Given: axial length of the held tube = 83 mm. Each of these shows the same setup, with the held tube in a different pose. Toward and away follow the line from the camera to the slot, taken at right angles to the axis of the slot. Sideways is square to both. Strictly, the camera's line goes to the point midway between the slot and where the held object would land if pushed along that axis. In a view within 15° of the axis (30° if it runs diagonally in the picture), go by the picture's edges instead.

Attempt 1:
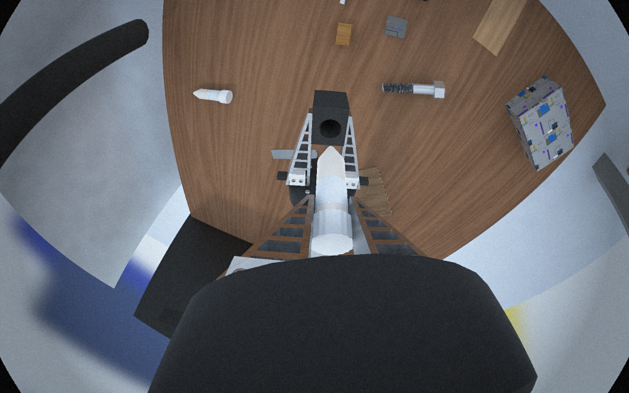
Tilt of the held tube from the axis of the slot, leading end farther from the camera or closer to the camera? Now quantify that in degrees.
0.0°
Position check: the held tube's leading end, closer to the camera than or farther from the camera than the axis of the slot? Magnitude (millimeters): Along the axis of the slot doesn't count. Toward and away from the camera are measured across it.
0.0 mm

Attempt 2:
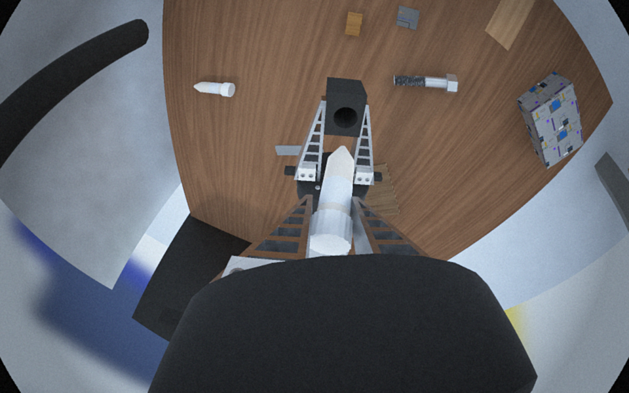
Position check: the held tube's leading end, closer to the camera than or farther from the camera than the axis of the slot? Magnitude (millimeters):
Farther, 14.8 mm

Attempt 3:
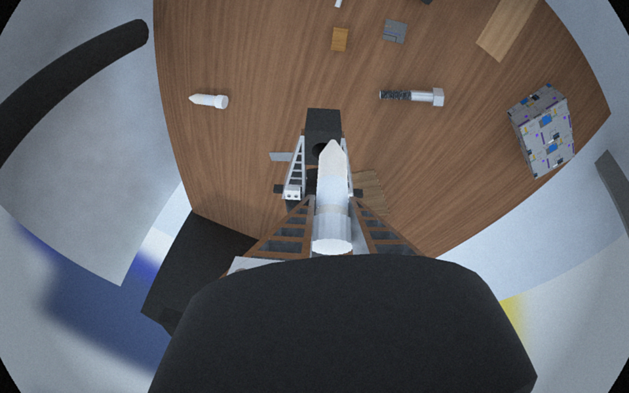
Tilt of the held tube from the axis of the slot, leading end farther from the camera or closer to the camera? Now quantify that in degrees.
Closer, 2.9°
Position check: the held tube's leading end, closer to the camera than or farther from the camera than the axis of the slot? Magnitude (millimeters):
Closer, 23.2 mm

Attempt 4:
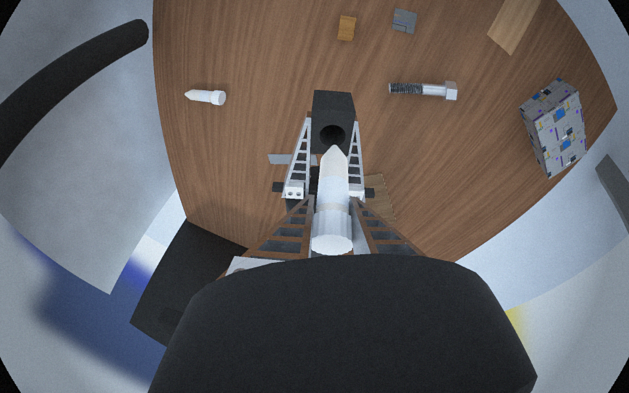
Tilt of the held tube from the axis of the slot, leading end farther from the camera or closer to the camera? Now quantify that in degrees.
Closer, 1.2°
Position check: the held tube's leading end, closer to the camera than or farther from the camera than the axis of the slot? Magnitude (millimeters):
Farther, 10.1 mm

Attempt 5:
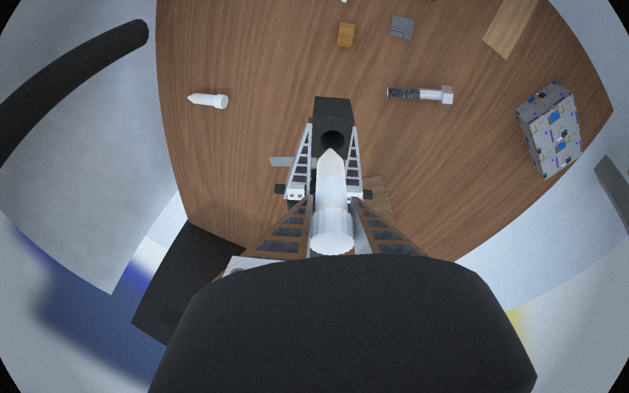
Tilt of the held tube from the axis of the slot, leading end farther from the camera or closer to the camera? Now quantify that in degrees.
Farther, 1.8°
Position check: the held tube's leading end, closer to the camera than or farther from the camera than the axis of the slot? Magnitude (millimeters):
Farther, 5.2 mm

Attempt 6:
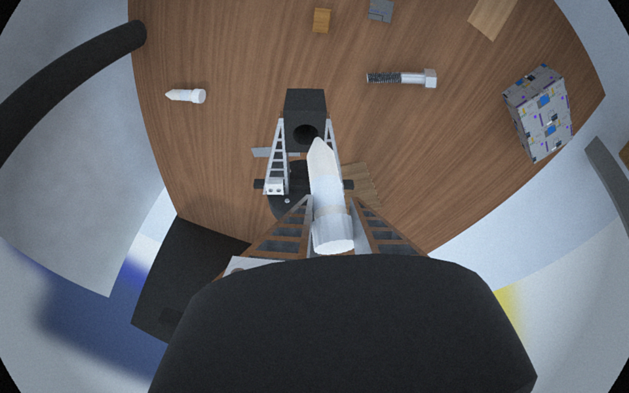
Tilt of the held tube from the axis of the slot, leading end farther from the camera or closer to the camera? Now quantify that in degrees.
Closer, 5.4°
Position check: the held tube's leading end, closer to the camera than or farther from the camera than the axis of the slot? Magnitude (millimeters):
Farther, 0.9 mm

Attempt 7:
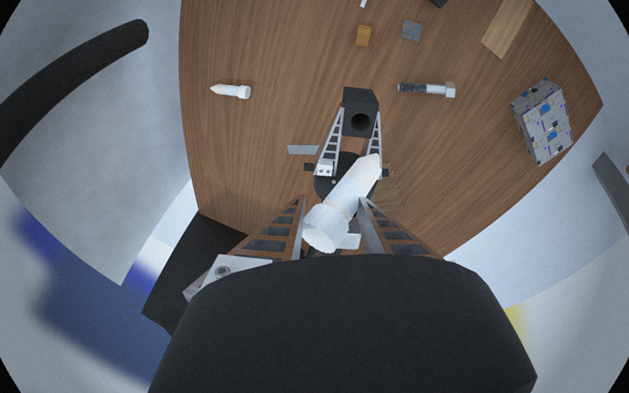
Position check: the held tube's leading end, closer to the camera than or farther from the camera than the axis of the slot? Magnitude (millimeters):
Closer, 1.0 mm

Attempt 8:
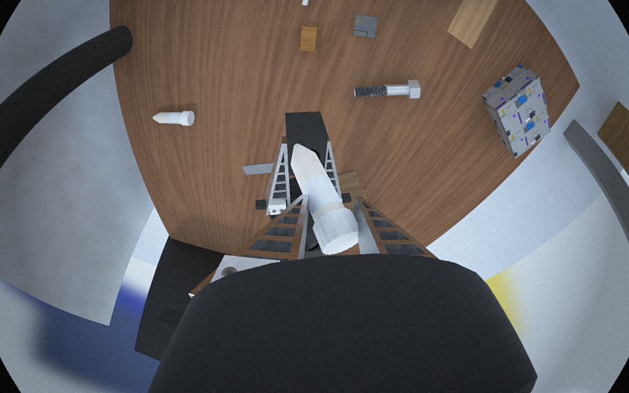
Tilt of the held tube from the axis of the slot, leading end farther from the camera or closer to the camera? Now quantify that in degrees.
Closer, 3.7°
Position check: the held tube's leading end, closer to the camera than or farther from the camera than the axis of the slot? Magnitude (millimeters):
Closer, 15.3 mm
